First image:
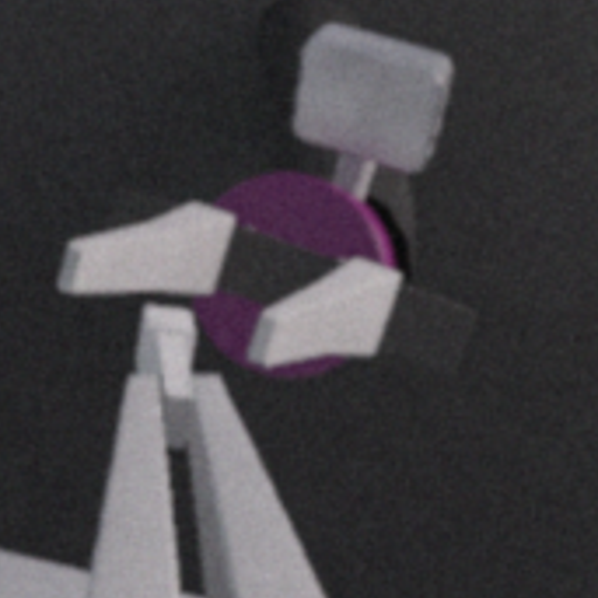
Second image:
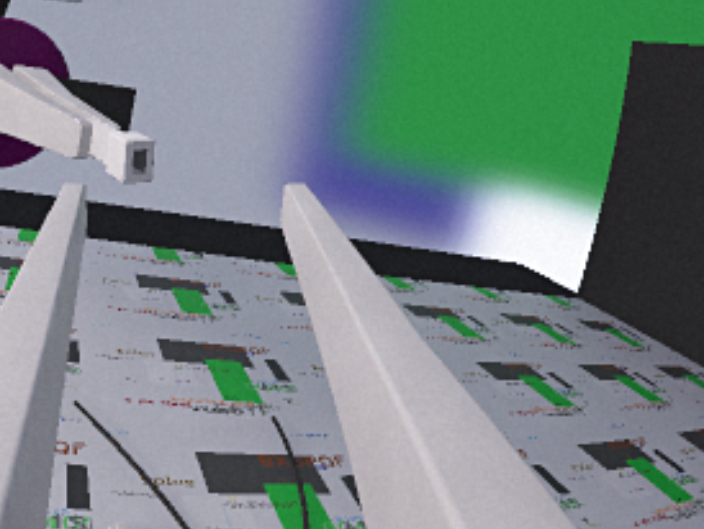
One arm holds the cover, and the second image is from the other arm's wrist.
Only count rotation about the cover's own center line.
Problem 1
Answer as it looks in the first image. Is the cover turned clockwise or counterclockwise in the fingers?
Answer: clockwise

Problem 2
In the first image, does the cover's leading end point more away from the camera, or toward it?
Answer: away
